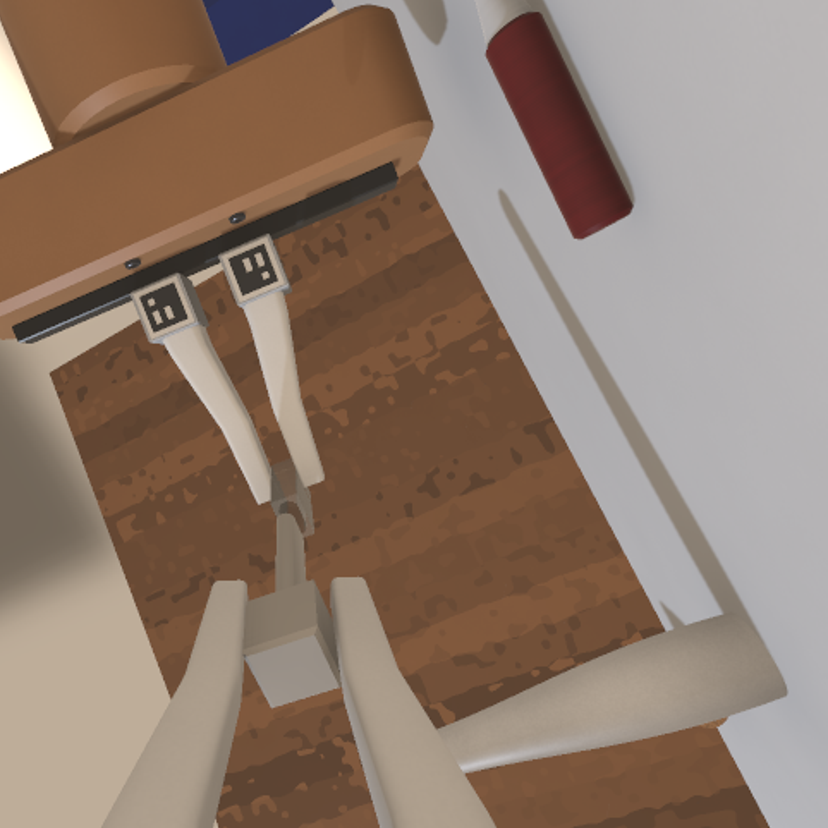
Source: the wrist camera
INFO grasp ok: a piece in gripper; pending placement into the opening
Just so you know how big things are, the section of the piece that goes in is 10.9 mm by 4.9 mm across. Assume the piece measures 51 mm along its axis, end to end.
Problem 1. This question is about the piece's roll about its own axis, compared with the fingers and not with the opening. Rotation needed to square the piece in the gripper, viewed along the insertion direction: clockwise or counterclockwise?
Clockwise
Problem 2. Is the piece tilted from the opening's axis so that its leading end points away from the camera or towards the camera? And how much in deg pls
1° towards
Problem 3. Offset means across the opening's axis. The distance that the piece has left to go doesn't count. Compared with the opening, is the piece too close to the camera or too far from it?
Too close
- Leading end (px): (290, 529)
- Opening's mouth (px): (292, 518)
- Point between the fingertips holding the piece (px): (289, 597)
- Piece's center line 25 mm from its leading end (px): (291, 586)
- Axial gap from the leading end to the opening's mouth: 19 mm
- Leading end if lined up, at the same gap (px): (293, 552)
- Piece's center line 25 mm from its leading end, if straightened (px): (291, 584)
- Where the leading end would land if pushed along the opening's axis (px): (289, 497)
